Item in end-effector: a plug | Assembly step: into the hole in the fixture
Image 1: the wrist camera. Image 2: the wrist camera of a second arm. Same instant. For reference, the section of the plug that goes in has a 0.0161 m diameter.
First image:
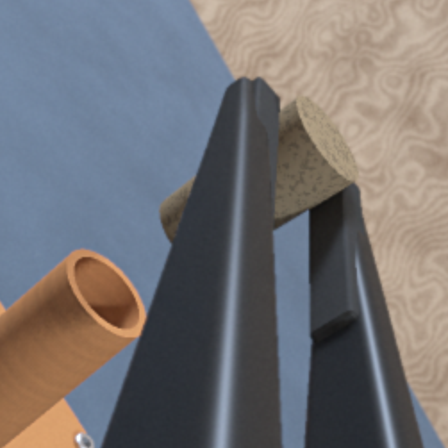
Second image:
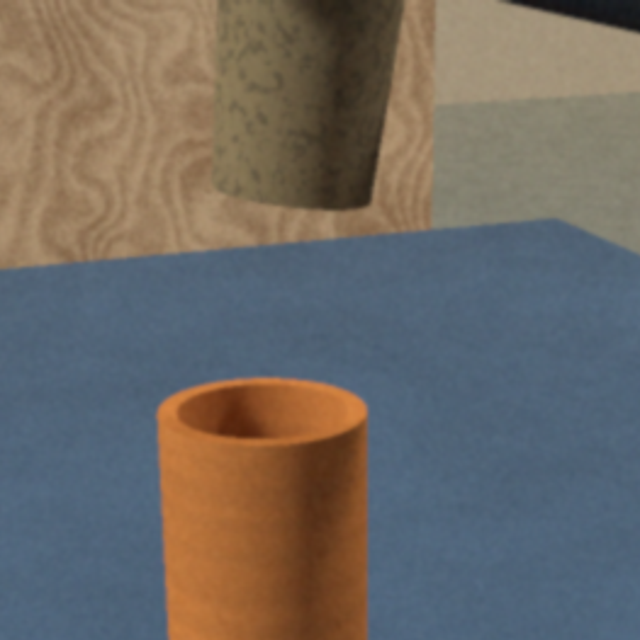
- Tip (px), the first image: x=187, y=233
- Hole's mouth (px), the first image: x=107, y=292
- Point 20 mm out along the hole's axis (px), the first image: x=184, y=227
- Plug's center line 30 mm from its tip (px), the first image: x=321, y=142
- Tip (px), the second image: x=291, y=193
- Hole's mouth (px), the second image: x=262, y=410
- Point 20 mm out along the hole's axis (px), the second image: x=257, y=200
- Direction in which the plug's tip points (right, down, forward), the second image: [-0.12, 0.92, 0.37]
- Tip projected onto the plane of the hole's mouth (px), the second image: x=295, y=412
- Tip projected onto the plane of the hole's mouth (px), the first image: x=105, y=302
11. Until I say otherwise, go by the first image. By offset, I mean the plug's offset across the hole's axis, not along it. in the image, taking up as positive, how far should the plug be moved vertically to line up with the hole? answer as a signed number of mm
+1.2 mm
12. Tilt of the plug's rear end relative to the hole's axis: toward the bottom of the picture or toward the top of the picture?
Down
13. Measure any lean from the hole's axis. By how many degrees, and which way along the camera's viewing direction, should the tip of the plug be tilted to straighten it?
4° toward the camera
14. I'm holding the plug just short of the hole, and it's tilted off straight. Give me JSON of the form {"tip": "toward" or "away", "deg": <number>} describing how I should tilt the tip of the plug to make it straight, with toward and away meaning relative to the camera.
{"tip": "toward", "deg": 4}
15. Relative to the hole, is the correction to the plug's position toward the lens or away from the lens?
Away from the lens
